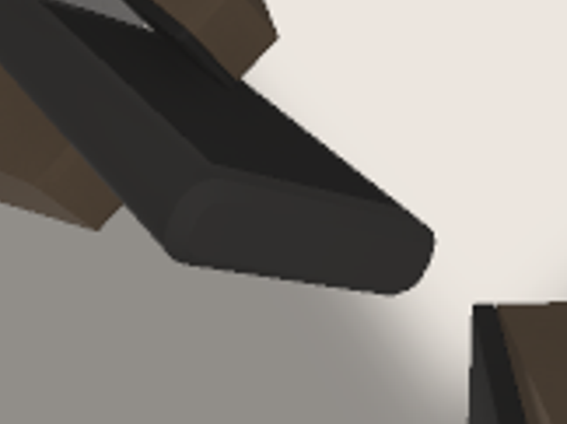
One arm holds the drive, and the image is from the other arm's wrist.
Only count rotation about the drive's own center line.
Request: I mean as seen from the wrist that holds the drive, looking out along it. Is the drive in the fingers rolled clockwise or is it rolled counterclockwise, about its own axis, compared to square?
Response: Clockwise
